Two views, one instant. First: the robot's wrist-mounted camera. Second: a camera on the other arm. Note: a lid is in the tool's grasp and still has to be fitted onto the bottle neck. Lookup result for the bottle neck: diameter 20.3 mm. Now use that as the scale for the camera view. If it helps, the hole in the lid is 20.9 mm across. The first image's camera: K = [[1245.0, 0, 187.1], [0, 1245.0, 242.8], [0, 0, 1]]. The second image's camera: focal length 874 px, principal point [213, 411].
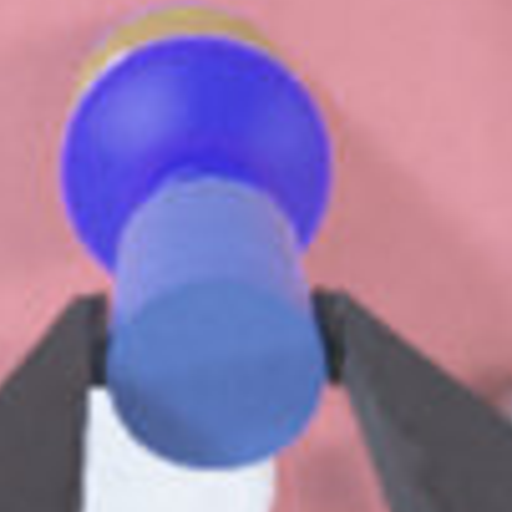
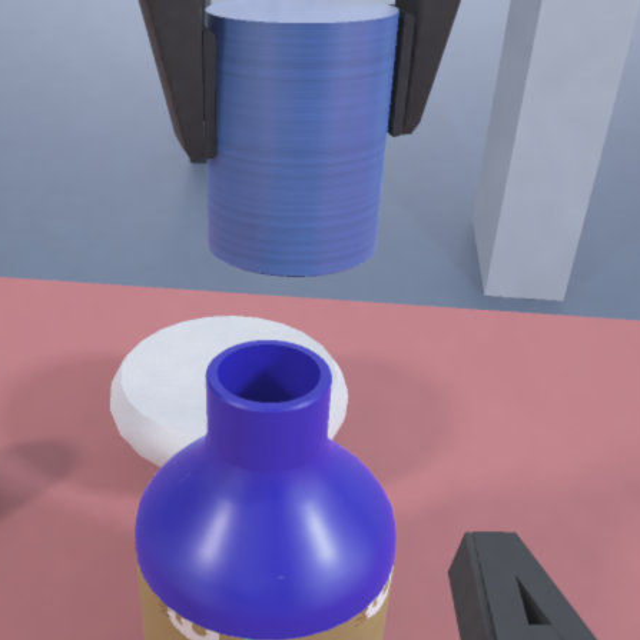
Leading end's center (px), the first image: [208, 263]
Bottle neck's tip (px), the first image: [209, 233]
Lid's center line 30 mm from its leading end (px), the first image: [215, 376]
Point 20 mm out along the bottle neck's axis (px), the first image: [218, 278]
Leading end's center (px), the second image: [291, 244]
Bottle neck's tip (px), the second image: [268, 372]
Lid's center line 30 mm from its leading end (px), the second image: [301, 13]
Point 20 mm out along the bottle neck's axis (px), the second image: [271, 260]
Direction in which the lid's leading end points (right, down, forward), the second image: [0.00, 0.85, 0.53]
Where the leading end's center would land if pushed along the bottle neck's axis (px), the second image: [285, 382]
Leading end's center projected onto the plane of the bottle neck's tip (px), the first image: [198, 210]

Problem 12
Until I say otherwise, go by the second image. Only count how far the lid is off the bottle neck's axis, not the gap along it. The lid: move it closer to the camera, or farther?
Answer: Farther

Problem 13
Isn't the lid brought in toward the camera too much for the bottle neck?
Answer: Yes

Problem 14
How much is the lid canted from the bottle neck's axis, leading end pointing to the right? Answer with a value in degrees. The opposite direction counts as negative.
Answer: 0

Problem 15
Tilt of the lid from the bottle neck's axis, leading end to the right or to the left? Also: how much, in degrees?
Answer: 0°

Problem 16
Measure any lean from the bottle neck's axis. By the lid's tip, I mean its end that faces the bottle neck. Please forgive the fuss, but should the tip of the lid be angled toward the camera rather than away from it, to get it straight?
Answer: No

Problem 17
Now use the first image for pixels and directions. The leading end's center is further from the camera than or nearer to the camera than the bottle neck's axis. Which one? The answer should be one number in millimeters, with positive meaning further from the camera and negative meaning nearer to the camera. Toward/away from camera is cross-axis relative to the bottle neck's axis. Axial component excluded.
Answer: -4

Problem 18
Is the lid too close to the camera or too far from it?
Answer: Too close

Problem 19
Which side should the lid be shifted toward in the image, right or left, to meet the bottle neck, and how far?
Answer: Right, 1 mm
